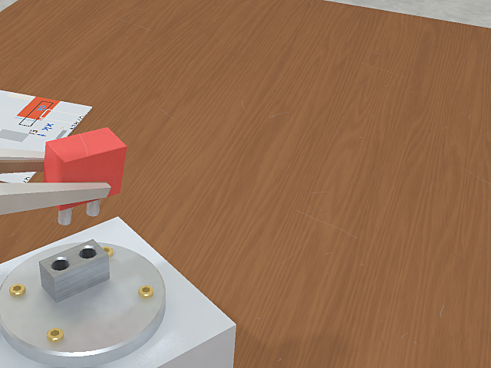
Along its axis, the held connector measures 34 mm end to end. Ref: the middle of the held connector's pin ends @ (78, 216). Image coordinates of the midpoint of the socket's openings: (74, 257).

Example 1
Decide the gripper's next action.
Swing the held connector's top 8 degrees to the left and 4 degrees further from the camera, pivoting on its leading end. Move the held connector 2.9 mm to the left and 1.4 mm nearer to the camera. Then slide it straight in.
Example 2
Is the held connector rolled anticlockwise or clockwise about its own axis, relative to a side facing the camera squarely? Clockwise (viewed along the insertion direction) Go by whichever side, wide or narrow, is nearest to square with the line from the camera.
anticlockwise
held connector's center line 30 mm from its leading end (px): (86, 152)
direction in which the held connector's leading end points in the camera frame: [-0.21, 0.79, 0.58]
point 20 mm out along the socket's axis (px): (70, 216)
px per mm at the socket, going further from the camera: 1.7
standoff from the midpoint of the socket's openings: 18.5 mm
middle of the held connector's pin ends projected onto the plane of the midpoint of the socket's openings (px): (81, 254)
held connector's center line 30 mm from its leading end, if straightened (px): (73, 149)
